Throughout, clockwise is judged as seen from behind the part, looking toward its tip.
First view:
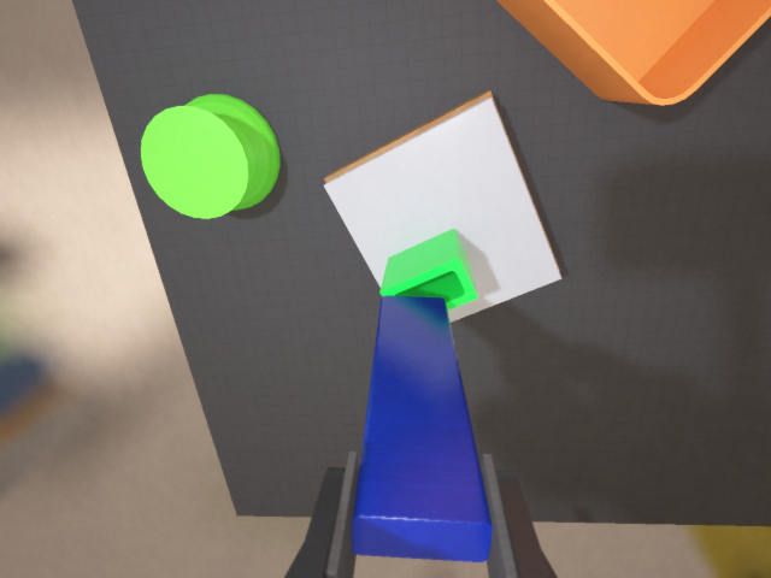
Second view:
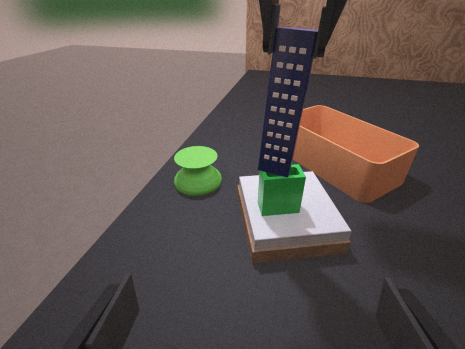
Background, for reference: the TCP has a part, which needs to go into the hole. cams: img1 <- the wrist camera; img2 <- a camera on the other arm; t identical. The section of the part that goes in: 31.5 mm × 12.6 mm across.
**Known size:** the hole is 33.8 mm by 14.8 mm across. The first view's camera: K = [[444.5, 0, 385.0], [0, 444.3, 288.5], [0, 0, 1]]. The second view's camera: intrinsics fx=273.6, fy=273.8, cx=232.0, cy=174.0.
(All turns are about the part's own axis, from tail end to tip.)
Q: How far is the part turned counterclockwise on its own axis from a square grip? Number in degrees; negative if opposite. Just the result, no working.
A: -3.7
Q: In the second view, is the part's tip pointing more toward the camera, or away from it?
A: Away
